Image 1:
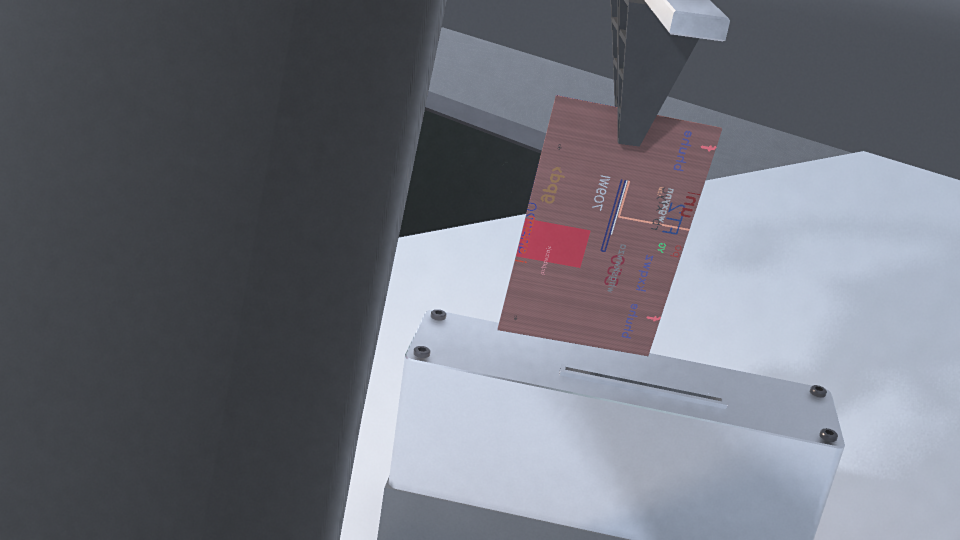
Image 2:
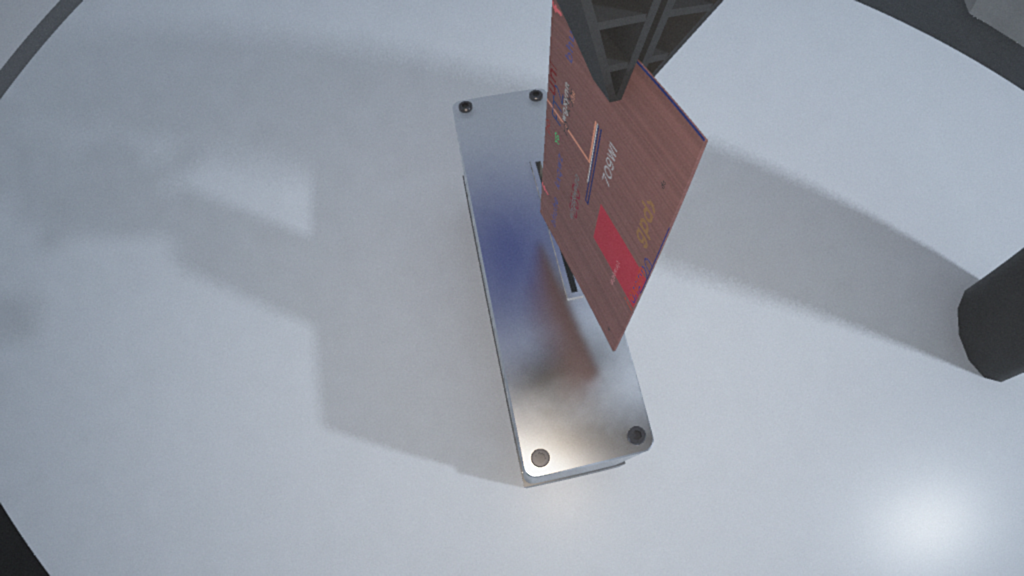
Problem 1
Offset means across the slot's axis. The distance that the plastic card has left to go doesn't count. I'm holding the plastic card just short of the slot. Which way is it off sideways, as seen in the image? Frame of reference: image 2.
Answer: Right.
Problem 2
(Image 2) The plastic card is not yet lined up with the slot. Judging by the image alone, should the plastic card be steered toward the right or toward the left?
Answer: Toward the left
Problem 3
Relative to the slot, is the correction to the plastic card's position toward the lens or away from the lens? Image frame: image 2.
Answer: Away from the lens
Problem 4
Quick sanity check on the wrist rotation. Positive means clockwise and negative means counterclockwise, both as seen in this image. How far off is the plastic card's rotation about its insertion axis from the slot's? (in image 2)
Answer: -10°
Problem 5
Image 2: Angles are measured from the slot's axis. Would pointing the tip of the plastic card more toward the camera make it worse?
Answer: Yes
